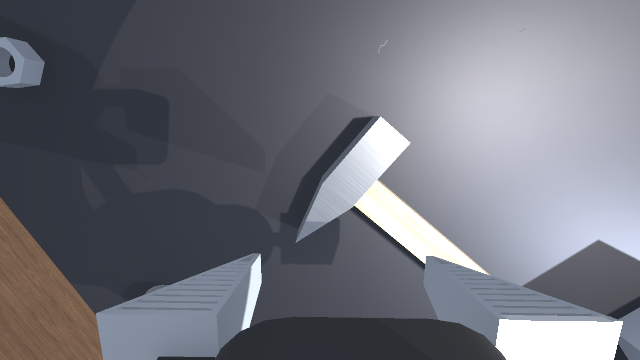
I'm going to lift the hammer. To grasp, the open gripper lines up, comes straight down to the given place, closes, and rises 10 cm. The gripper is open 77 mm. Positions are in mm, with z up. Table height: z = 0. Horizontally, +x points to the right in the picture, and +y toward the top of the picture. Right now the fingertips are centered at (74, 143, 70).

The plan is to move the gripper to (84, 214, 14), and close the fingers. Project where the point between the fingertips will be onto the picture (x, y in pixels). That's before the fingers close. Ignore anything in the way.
(355, 115)

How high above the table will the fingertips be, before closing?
14 mm

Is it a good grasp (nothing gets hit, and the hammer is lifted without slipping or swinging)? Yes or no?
No
